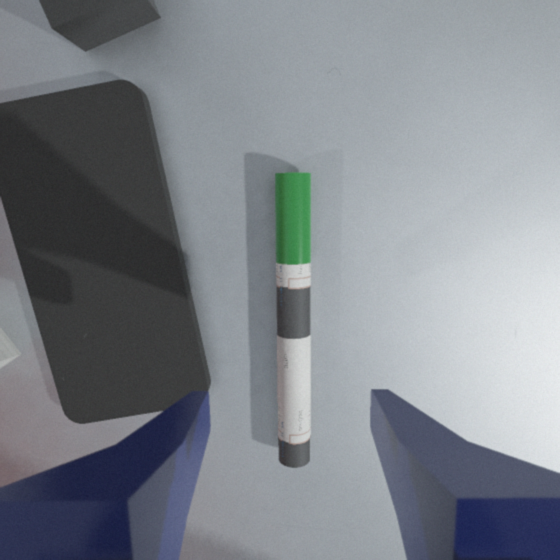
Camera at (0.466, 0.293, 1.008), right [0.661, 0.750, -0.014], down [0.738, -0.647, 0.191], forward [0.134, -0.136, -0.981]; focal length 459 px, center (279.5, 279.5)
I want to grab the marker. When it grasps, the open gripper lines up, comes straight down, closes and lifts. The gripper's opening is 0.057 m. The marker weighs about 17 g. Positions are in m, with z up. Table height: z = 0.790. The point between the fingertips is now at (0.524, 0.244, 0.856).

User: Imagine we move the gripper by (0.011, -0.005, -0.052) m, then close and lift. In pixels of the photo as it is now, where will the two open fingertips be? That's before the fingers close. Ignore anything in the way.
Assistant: (236, 381) and (356, 380)

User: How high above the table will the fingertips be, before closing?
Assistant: 0.014 m

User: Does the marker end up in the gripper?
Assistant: No
